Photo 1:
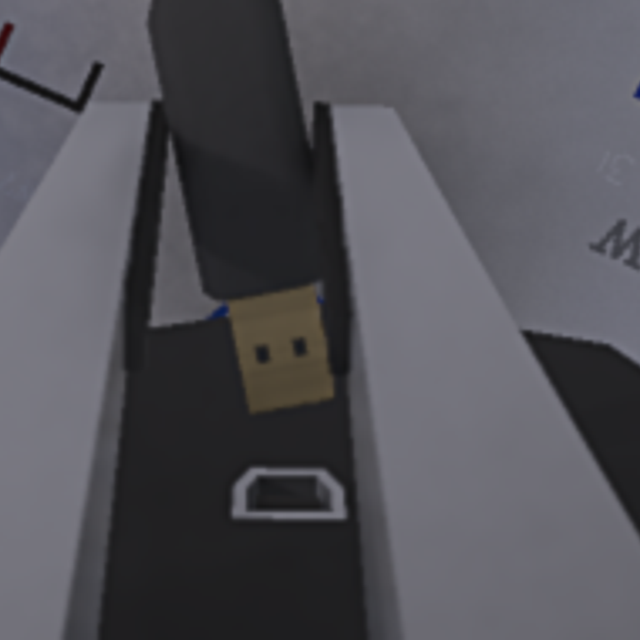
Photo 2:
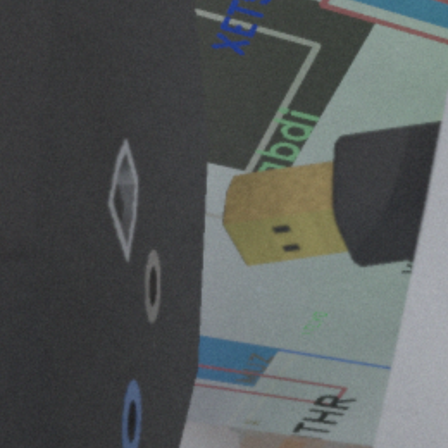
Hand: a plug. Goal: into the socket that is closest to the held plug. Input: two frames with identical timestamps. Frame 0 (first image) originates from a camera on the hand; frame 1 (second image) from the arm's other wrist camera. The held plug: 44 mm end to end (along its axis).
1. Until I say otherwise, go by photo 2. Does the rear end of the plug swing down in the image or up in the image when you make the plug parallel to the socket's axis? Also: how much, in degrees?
Down, 7°
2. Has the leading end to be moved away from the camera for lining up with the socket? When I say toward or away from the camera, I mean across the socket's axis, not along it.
Yes
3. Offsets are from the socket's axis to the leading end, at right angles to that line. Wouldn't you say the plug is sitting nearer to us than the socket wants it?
Yes
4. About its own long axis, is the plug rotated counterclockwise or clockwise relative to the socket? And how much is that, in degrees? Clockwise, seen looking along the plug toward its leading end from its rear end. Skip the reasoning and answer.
0°
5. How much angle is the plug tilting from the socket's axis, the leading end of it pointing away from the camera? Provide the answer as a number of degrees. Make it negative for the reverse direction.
10
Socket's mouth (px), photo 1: (288, 493)
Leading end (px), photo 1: (291, 390)
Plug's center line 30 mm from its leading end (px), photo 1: (231, 90)
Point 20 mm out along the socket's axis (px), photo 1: (291, 297)
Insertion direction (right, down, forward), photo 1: [-0.01, 0.99, 0.13]
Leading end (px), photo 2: (236, 217)
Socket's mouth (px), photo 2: (125, 196)
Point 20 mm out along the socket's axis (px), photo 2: (313, 191)
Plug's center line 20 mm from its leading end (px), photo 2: (419, 191)
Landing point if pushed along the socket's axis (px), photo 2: (120, 221)
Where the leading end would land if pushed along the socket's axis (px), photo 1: (289, 509)
